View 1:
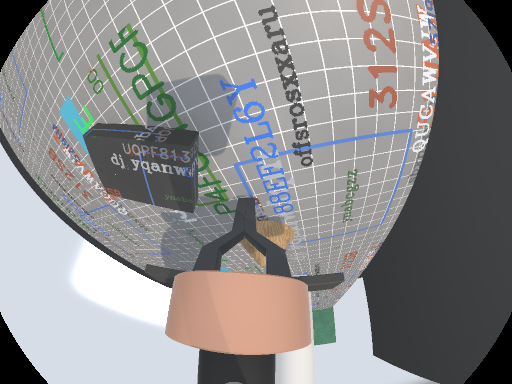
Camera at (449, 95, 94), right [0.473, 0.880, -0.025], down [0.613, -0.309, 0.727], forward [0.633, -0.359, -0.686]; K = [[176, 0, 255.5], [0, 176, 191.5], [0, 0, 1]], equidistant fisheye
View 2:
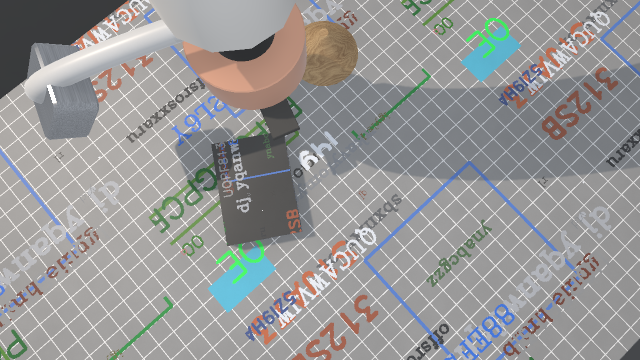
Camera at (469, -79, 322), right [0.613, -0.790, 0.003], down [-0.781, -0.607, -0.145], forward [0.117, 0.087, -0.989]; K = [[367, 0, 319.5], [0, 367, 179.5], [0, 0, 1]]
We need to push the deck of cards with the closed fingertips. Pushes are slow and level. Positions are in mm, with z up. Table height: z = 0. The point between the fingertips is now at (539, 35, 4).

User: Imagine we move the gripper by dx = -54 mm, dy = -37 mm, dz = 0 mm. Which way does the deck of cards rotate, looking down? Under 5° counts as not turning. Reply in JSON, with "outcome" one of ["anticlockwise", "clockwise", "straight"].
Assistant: {"outcome": "straight"}

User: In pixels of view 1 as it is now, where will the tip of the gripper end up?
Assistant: (168, 173)

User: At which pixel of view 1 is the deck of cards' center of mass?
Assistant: (140, 168)
